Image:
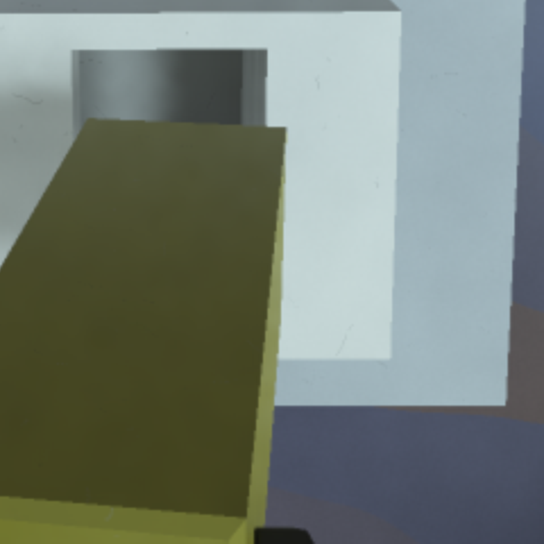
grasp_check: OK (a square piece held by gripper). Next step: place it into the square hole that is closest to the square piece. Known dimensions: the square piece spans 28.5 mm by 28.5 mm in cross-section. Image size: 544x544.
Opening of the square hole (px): [169, 143]
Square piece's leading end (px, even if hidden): [185, 214]
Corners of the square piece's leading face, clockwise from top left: [97, 124], [278, 132], [273, 304], [96, 293]
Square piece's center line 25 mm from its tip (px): [167, 279]
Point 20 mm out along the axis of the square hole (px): [173, 182]
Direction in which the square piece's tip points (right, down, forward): [0.17, -0.19, 0.97]
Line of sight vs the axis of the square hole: 17°
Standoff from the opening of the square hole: 23 mm
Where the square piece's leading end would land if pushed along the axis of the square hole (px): [179, 166]

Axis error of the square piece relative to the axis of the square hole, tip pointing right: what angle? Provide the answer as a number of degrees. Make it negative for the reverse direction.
8

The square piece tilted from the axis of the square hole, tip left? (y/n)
No

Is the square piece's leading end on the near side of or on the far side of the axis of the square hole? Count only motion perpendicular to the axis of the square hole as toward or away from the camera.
Far side

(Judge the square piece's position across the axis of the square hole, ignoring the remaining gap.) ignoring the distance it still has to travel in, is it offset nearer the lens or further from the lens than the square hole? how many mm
further from the lens, 4 mm

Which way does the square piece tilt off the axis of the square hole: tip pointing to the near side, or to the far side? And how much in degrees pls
1° to the far side

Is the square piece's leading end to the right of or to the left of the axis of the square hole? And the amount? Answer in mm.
1 mm right
